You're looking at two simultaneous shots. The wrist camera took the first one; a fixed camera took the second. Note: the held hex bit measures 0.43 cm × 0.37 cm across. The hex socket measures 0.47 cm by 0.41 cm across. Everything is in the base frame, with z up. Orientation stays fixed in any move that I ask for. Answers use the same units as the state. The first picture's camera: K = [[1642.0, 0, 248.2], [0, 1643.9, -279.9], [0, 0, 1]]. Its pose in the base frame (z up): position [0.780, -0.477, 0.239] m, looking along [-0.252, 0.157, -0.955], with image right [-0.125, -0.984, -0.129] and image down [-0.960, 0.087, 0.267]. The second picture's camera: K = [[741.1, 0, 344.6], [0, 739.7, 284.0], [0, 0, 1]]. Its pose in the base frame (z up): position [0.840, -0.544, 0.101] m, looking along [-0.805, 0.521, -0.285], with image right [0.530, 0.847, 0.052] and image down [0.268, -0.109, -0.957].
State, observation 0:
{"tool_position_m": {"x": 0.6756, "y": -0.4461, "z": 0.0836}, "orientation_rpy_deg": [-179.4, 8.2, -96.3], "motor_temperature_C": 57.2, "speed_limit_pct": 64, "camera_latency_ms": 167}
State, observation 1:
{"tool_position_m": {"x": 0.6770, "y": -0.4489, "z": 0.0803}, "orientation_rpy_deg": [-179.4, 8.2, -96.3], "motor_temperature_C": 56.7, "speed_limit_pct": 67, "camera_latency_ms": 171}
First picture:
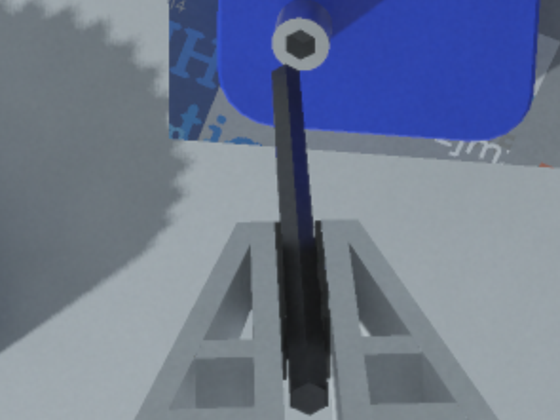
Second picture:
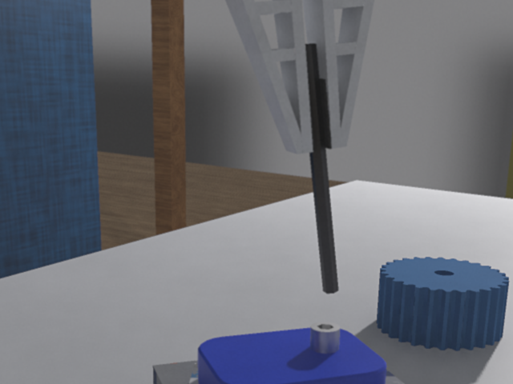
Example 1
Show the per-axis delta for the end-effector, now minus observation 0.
{"x": 0.0014, "y": -0.0028, "z": -0.0033}
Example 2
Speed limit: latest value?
67%
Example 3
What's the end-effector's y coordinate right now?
-0.4489
